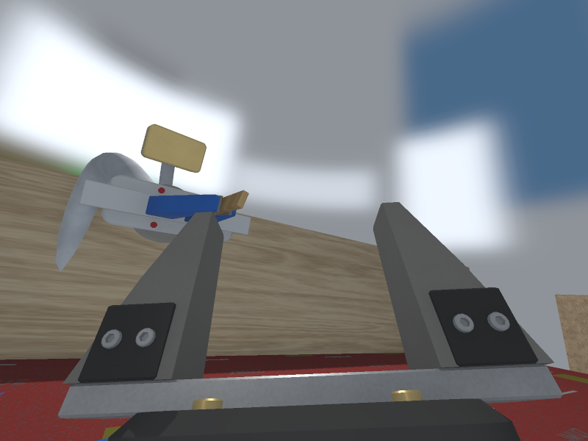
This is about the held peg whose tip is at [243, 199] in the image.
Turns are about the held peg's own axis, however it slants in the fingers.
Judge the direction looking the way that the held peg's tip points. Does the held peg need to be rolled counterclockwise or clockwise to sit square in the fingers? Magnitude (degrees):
clockwise, 15°

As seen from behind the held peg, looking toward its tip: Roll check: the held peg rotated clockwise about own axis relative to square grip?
no

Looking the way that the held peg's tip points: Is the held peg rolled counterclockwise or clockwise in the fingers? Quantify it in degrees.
counterclockwise, 15°

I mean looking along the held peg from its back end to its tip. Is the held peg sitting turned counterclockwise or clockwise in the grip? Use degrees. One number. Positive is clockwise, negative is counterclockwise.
-15

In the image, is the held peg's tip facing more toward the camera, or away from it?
toward
